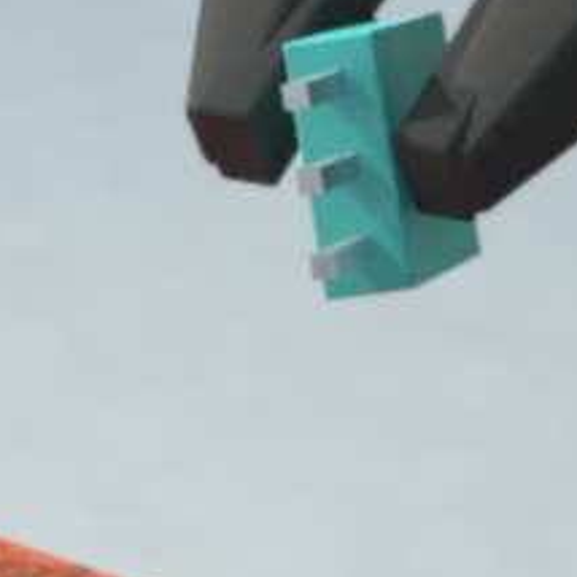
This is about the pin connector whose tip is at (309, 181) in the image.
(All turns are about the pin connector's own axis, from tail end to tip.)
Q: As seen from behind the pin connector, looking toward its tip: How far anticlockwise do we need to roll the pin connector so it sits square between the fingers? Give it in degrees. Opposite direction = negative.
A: 15
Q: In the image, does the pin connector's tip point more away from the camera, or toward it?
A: Toward
